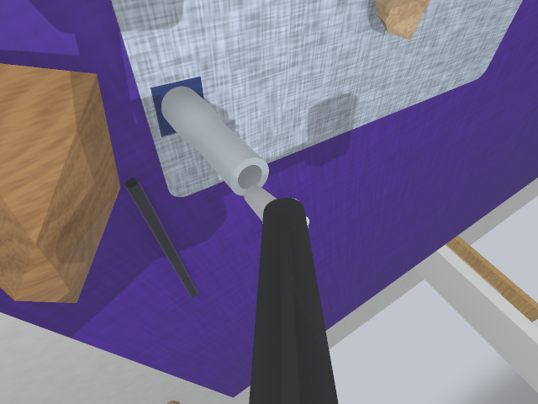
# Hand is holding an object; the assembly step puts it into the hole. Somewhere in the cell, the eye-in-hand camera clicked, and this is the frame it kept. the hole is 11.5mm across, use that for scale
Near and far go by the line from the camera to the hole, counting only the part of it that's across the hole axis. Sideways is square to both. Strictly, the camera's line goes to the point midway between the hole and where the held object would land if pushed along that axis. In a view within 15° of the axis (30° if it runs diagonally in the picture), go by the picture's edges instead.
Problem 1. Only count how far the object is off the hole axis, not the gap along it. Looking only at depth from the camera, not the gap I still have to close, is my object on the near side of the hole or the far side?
It's on the far side.
